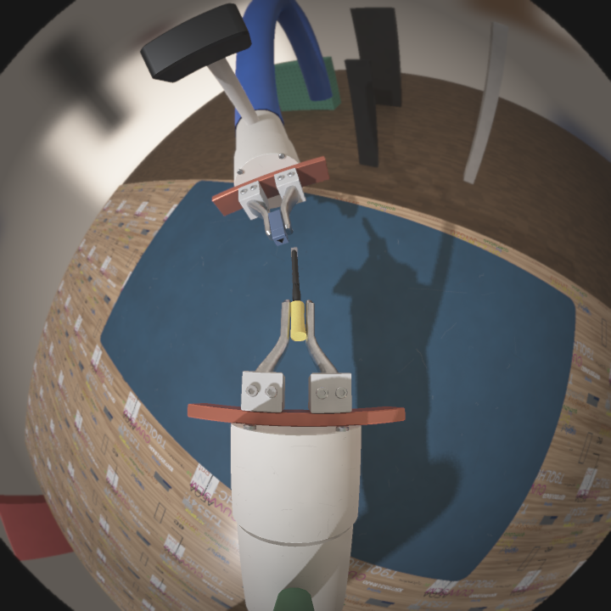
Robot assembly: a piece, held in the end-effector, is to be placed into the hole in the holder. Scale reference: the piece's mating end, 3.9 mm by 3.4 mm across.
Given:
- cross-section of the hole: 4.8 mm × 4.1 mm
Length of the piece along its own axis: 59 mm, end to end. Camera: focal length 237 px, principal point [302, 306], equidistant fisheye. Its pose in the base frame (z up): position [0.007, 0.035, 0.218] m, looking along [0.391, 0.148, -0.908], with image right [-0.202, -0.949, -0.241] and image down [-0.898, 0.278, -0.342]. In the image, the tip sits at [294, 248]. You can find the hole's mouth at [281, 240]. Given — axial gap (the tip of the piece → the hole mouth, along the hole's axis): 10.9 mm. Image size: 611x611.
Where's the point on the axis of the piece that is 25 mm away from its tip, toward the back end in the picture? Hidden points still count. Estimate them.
[295, 279]
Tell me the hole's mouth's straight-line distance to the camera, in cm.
15.5 cm
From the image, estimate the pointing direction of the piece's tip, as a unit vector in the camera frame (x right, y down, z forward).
[-0.06, -0.83, 0.55]
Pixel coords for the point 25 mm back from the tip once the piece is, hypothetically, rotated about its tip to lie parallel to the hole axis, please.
[302, 283]
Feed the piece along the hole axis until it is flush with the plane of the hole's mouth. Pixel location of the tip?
[291, 235]
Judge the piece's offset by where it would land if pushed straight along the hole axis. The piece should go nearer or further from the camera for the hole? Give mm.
Further, 3 mm.
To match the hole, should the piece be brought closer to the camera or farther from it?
Farther
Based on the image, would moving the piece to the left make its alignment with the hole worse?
No
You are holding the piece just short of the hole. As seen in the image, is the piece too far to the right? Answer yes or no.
Yes
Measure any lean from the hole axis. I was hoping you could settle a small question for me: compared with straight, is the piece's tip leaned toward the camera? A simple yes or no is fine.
No
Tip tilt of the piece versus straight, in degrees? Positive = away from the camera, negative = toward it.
+10.7°
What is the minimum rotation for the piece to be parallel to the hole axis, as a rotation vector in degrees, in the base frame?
[0, -12, 5]
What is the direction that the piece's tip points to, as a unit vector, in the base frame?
[0.97, -0.09, -0.21]
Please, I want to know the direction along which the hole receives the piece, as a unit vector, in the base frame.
[1.00, 0.00, 0.00]
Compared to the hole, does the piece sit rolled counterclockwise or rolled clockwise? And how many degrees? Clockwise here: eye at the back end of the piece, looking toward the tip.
Unclear from this view: somewhere between 31.0° clockwise and 30.0° counterclockwise. A closer look or another angle would help.
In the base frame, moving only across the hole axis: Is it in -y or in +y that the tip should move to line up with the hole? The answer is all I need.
+y
